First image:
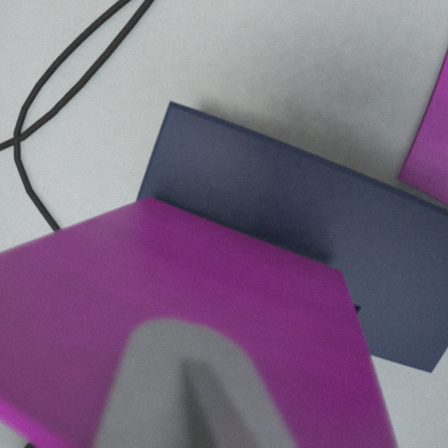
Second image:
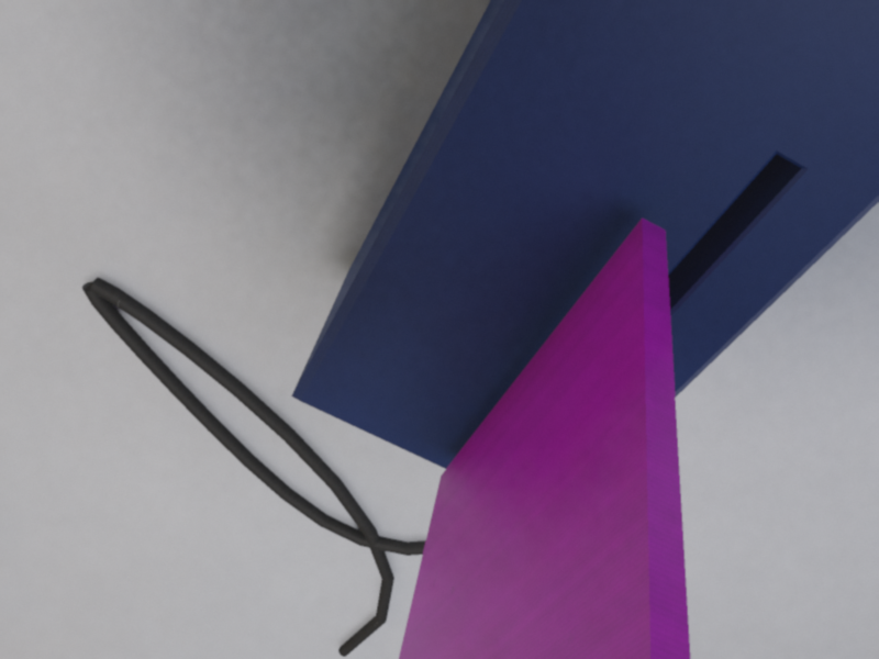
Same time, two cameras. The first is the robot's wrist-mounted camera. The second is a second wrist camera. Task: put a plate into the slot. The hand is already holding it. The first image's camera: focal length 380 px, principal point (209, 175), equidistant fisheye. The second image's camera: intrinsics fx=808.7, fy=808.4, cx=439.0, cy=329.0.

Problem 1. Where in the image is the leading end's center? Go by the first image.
(242, 239)
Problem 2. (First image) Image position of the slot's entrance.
(269, 279)
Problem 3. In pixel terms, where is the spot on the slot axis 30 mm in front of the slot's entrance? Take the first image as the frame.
(262, 323)
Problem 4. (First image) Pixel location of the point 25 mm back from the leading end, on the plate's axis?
(227, 266)
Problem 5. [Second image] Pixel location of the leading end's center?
(535, 371)
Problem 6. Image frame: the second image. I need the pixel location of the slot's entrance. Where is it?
(643, 323)
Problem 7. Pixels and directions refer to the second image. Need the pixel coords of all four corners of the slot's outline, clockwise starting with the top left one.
(776, 155), (802, 170), (547, 444), (527, 435)
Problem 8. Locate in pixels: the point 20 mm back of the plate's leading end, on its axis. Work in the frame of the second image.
(522, 472)
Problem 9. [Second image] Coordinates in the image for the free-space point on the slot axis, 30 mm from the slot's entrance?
(648, 475)
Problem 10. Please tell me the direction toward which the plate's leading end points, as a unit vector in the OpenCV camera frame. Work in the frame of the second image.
[0.18, -0.63, 0.75]
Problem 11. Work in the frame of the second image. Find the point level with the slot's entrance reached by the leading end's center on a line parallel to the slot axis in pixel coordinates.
(538, 346)
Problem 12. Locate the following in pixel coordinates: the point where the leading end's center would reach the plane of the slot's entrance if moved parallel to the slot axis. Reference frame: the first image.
(244, 234)
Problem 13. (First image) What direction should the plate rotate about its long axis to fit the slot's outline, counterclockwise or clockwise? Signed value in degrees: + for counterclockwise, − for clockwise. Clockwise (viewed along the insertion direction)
-1
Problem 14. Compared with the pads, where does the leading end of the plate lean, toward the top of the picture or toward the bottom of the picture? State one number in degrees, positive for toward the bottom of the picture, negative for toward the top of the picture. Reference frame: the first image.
0
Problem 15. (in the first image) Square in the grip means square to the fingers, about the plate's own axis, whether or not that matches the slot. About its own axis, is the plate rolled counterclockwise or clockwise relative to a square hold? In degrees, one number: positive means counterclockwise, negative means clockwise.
1
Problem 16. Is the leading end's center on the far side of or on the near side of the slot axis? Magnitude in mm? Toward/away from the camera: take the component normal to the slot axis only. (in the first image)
near side, 12.3 mm
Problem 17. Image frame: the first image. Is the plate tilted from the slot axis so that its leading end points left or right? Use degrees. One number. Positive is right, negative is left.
1
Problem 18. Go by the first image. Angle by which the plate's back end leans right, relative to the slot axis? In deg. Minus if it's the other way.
-1
